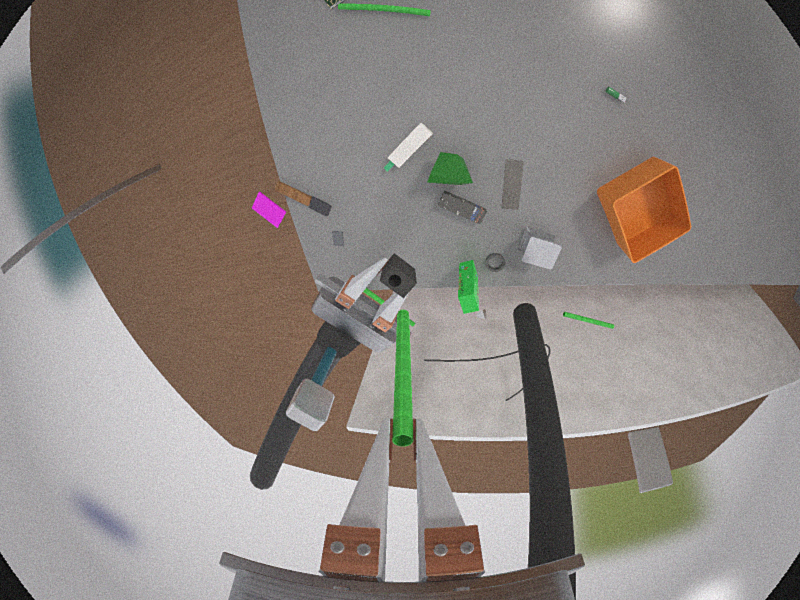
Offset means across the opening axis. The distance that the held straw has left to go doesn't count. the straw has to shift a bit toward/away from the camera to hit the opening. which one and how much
toward, 23.1 mm
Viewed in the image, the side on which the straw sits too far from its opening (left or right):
Right
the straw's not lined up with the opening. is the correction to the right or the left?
to the left
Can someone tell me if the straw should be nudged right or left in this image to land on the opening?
It should be nudged left.
